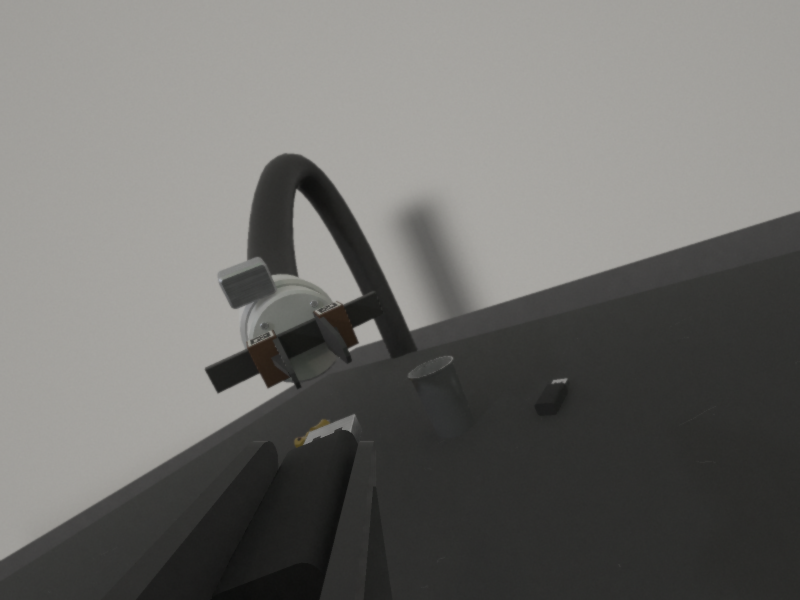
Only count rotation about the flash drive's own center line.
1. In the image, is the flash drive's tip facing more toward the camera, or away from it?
away
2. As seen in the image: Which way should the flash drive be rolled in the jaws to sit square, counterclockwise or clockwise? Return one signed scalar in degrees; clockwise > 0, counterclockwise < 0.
23
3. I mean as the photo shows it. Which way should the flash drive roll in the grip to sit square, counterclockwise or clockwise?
clockwise
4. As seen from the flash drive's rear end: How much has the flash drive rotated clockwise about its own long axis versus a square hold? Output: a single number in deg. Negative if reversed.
-23
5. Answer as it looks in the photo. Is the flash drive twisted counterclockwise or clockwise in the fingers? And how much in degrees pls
counterclockwise, 23°
